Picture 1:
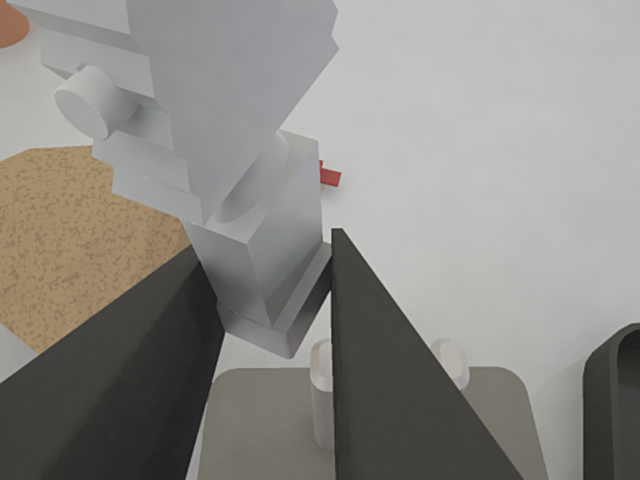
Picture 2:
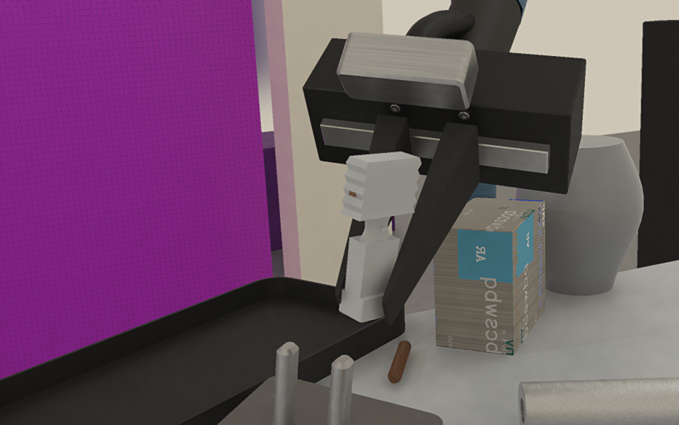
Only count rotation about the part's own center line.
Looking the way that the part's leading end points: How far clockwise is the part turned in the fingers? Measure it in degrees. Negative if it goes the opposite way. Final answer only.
26
